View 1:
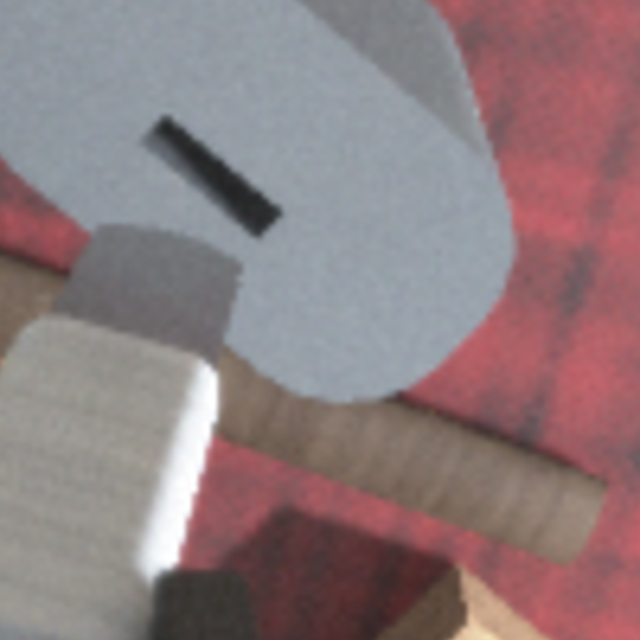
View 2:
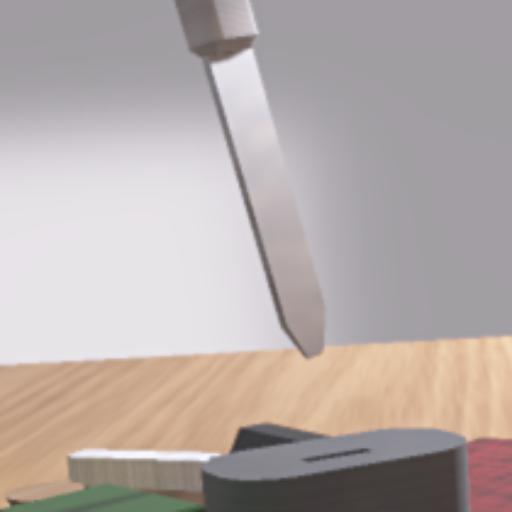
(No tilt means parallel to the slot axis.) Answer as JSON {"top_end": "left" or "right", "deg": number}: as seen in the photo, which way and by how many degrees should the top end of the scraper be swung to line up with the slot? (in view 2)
{"top_end": "right", "deg": 12}
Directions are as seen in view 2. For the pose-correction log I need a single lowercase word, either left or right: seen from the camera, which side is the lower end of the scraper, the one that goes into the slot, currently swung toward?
right
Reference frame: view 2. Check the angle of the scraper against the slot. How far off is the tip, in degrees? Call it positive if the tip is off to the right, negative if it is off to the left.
+12°
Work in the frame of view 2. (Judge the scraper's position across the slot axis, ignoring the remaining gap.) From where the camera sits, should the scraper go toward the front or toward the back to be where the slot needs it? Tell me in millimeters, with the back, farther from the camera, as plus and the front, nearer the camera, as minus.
+2.5 mm
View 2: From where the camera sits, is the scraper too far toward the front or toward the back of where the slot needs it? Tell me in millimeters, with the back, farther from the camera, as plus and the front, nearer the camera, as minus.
-2.5 mm
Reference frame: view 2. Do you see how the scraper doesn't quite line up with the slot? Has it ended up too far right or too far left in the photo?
It's ended up too far left.
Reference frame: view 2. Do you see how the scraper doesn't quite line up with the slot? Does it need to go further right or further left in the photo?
It needs to go further right.
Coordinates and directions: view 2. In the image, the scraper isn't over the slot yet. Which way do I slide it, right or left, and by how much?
Right, 3.1 mm
